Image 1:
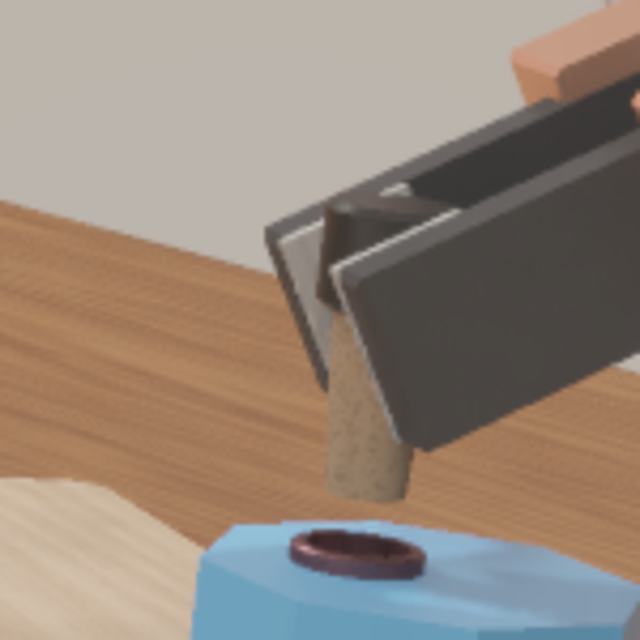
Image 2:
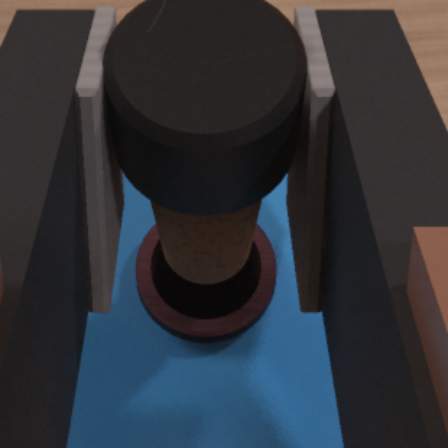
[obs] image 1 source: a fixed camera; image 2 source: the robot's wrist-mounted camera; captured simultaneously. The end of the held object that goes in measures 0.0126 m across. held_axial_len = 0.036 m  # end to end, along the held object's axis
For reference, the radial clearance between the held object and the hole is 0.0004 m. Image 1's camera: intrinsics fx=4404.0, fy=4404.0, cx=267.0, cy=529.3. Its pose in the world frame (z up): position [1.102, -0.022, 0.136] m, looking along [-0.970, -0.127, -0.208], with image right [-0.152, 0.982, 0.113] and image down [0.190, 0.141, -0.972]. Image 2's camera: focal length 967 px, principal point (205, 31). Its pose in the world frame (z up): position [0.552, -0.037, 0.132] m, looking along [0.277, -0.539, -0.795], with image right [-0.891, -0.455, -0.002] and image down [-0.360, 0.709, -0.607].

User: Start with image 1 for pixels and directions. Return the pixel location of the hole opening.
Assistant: (358, 544)
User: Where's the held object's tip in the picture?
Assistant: (364, 493)
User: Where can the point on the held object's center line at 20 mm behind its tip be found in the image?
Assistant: (383, 333)
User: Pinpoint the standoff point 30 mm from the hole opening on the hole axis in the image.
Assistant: (387, 305)
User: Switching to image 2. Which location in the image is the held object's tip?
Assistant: (206, 242)
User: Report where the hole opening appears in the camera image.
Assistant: (206, 265)
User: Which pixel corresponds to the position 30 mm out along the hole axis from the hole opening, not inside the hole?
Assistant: (205, 134)
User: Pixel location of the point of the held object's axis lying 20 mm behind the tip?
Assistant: (205, 152)
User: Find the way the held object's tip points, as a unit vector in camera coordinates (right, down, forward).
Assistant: [0.01, 0.61, 0.79]
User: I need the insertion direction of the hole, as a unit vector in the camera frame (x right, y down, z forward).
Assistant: [0.00, 0.61, 0.80]
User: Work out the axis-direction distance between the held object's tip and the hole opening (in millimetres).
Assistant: 6.5
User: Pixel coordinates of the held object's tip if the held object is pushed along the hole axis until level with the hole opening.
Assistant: (206, 265)
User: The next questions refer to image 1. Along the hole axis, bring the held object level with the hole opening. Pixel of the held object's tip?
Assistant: (358, 544)
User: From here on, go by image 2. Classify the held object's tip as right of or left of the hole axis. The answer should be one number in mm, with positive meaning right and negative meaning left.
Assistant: +0.1
